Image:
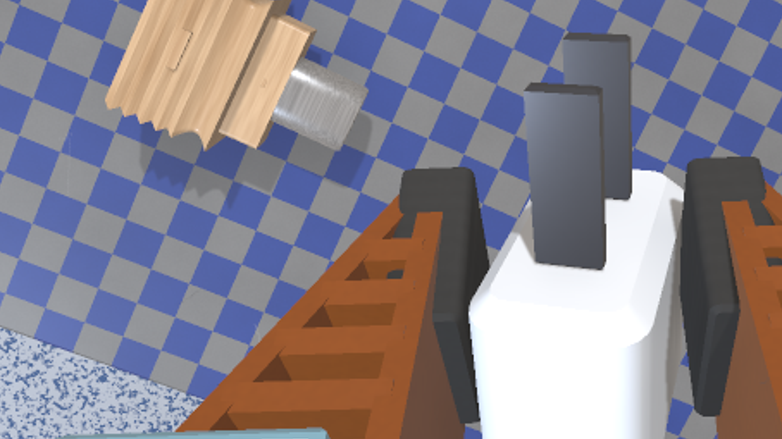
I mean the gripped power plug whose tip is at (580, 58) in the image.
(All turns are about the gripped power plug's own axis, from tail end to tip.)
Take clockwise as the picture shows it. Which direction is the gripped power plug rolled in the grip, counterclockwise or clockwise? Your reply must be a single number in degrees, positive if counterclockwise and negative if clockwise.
-14
